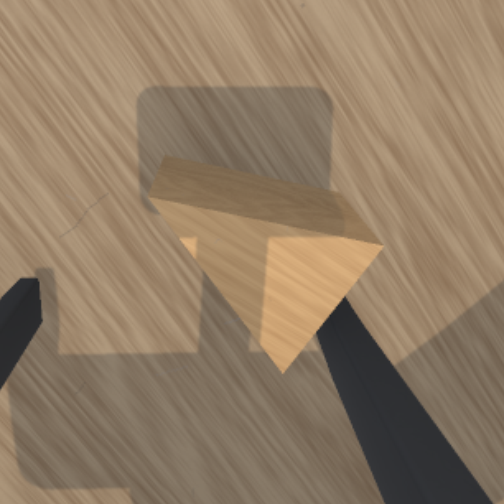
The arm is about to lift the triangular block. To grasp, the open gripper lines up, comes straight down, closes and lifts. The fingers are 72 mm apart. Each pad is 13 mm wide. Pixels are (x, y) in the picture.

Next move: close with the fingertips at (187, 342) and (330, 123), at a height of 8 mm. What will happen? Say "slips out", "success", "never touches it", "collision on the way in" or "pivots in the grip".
success
